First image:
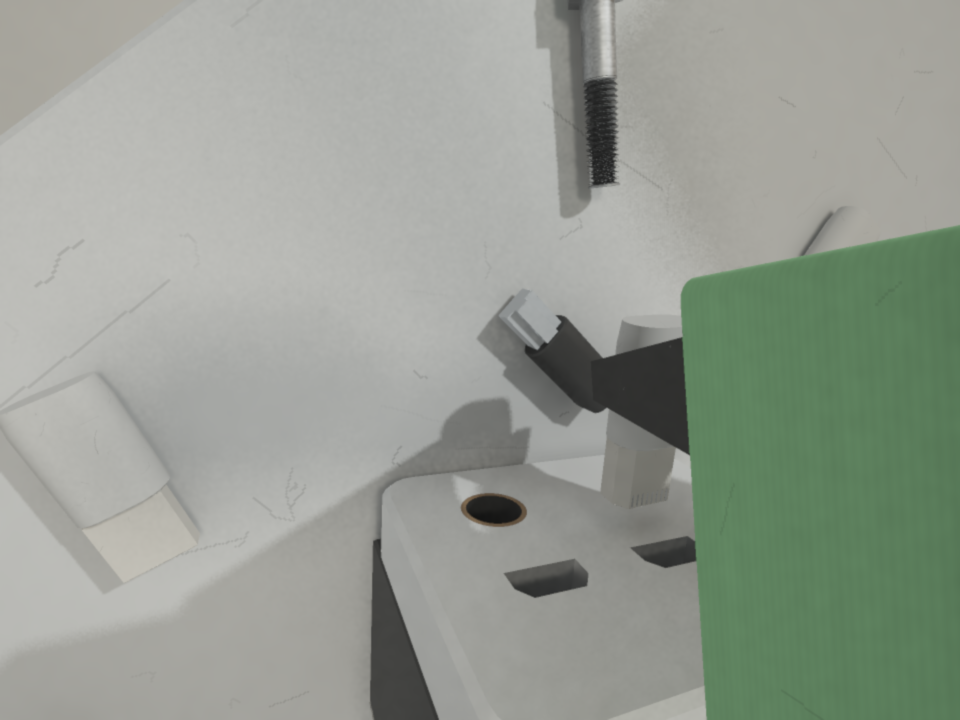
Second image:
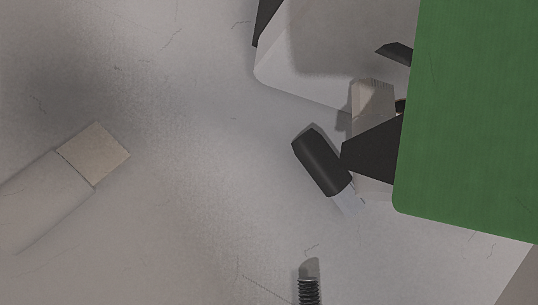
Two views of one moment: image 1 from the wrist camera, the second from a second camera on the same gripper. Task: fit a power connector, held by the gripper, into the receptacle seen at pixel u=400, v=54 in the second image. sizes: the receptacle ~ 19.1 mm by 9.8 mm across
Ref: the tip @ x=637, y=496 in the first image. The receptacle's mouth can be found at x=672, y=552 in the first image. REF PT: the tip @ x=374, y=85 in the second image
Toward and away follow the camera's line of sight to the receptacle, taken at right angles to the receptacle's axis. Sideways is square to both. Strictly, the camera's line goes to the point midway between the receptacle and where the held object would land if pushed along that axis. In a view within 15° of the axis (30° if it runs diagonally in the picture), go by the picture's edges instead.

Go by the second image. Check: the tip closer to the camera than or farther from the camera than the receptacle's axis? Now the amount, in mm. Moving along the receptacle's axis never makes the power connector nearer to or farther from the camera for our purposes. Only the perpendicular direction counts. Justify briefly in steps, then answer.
The second image: tip at x=374, y=85, receptacle at x=400, y=54
The first image: tip at x=637, y=496, receptacle at x=672, y=552
Let g be the gap along the axis, d the offset away from the second image's camera, and s the offset to the right in the second image
s ≈ -10.1 mm
In the second image it looks 12.5 mm out along the axis: 0.82 g + 0.57 d + 0.02 s = 12.5
In the first image it looks -11.1 mm across the axis (right is positive): -1.0 d - 0.03 s = -11.1
Solving: g = 7.6 mm, d = 11.4 mm
So: 11.4 mm farther
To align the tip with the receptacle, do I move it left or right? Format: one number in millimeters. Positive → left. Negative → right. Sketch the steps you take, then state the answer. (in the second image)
Tip at x=374, y=85, receptacle at x=400, y=54
Gap along the axis ≈ 7.6 mm
Pushed straight in, it lands at x=375, y=70
Its miss has a component of 25.2 px left
Scale that way ≈ 2.49 px/mm
Offset = 25.2 / 2.49 = 10.1 mm
So: -10.1
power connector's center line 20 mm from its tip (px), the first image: x=646, y=430
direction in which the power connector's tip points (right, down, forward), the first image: [-0.03, 0.95, 0.29]
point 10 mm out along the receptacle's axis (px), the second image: x=400, y=75
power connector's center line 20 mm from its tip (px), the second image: x=377, y=127
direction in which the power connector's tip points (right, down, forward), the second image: [0.06, -0.94, 0.33]
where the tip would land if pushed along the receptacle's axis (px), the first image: x=633, y=521
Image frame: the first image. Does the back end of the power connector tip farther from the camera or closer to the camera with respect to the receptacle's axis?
closer
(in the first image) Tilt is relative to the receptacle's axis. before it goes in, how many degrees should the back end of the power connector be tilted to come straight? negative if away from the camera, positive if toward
-5°
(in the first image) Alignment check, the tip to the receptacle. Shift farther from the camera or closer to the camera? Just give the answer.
closer
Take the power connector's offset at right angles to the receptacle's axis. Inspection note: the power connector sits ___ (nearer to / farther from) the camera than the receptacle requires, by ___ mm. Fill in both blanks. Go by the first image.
Farther from, 10.9 mm
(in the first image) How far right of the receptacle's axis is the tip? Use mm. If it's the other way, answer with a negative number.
-10.6
